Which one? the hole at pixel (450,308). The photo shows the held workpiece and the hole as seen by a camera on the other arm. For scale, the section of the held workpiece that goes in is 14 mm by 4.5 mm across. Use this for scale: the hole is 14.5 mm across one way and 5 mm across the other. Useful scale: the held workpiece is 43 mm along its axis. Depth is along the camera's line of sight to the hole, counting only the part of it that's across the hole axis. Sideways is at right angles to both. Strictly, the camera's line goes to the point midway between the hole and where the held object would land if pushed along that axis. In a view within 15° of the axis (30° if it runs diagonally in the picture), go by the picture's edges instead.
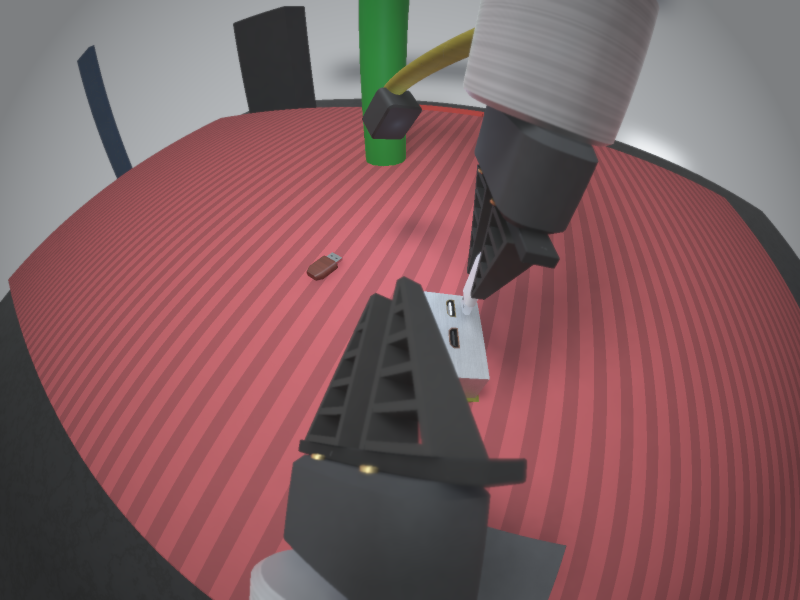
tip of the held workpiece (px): x=464, y=307
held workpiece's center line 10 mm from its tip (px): x=469, y=296
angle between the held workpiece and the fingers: 1 degree
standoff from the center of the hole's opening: 3.9 mm
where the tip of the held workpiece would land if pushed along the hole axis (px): x=463, y=310
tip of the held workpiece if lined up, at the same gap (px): x=452, y=304
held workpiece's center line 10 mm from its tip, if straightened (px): x=469, y=296

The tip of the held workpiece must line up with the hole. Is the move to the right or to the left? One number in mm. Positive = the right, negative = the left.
-8.4

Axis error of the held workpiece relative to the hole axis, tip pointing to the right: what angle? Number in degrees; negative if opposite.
-1

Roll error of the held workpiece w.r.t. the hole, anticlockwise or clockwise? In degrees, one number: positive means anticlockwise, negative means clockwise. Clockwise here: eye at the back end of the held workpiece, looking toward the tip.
-1
